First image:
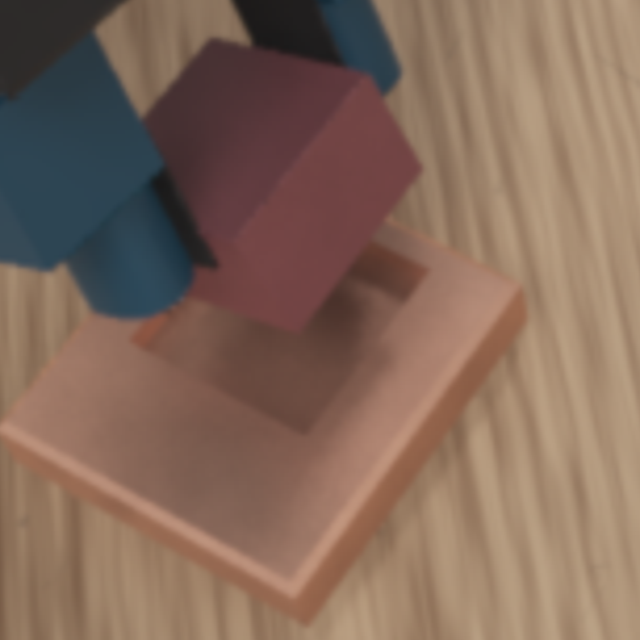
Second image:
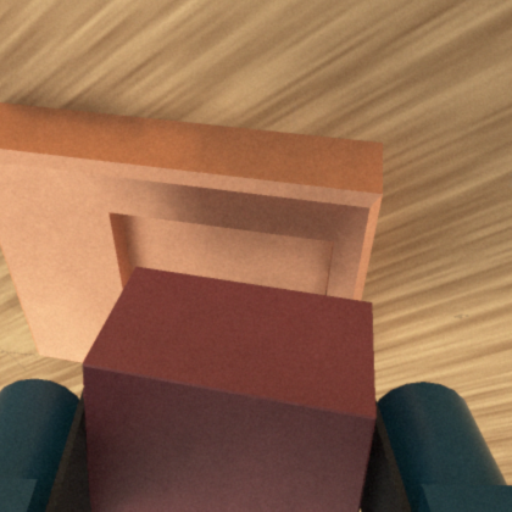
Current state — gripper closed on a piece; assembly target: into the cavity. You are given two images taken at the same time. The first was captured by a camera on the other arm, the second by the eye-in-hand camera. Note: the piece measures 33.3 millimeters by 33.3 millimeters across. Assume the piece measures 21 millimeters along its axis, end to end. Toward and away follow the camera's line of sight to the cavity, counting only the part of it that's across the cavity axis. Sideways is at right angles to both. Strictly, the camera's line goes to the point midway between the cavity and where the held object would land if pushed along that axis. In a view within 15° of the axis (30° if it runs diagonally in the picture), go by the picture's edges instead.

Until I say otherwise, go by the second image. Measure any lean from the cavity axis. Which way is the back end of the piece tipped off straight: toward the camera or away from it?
The back end is tipped toward the camera.
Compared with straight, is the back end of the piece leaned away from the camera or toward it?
Toward the camera
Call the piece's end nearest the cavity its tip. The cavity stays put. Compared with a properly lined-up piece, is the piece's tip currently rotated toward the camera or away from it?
The tip is rotated 18° away from the camera.
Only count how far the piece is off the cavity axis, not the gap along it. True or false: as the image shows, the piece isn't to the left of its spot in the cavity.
True
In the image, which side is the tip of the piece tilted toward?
Right
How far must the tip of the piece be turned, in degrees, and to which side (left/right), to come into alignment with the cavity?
3 degrees, left
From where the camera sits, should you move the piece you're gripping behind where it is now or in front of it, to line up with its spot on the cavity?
Behind
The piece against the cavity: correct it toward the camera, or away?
away
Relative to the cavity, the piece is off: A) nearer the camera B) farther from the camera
A
